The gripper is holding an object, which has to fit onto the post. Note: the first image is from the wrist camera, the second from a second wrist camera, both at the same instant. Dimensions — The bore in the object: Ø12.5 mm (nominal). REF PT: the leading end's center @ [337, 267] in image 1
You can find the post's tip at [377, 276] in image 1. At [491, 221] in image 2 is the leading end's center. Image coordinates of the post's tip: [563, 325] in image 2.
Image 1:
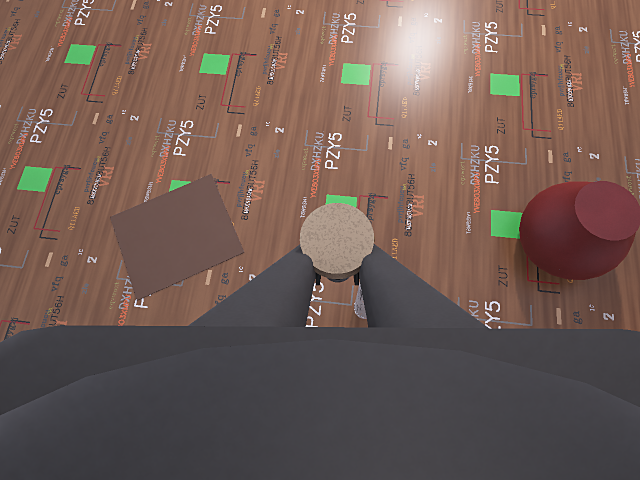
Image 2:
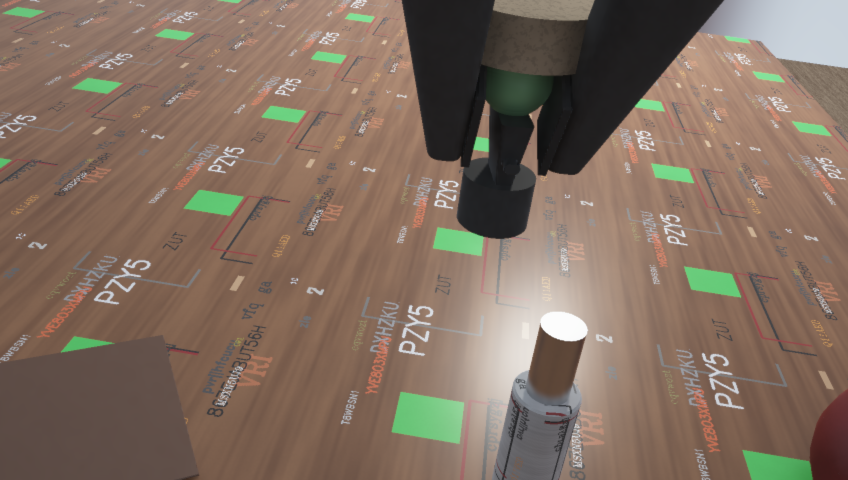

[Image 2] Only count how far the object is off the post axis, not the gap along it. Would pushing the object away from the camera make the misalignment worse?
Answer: No
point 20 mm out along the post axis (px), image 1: [380, 268]
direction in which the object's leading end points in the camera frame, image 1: [0.04, 0.30, 0.95]
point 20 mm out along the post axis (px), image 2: [581, 257]
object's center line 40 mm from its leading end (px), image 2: [521, 47]
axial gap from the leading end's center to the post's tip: 28.0 mm
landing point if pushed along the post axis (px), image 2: [473, 319]
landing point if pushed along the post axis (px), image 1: [338, 278]
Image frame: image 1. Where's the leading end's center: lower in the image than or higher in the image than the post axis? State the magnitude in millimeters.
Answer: lower, 0.9 mm
